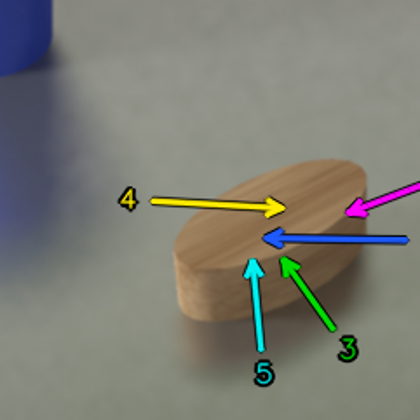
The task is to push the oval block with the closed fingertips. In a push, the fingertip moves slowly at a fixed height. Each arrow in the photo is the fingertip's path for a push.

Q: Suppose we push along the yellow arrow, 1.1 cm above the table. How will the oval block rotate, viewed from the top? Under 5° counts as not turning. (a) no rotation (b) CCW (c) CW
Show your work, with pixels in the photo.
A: The push goes from (153, 201) to (281, 208).
In the photo, it goes mostly right.
The center of mass is at (273, 238).
The push's line passes above the center of mass.
Pushing right, above the center of mass, turns it clockwise.
Answer: c
